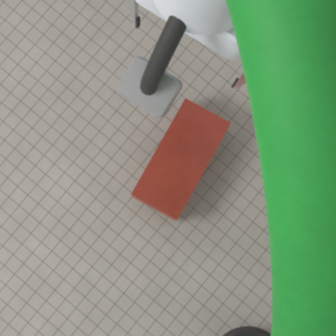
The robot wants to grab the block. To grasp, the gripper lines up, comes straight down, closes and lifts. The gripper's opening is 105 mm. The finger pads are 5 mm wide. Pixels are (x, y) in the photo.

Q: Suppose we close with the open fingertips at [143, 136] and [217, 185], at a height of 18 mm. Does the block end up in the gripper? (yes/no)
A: yes
